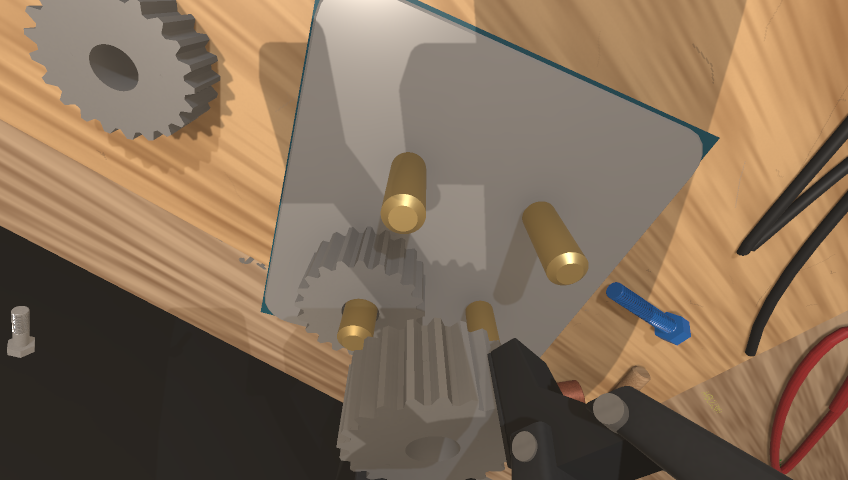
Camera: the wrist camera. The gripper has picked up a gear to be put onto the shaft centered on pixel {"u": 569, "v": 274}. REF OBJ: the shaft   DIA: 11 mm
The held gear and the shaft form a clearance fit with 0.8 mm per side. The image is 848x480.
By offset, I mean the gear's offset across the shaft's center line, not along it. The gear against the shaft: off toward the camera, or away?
away

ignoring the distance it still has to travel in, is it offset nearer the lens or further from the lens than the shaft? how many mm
further from the lens, 14.3 mm

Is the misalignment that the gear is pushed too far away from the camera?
Yes

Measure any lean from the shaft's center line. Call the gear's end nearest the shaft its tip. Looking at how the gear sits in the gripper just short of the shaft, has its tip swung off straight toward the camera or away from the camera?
Its tip has swung 4° toward the camera.

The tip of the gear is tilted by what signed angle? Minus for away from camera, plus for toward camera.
+4°

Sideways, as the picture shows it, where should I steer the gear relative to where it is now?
Further right

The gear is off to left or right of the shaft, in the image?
Left

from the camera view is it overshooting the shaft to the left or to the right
to the left
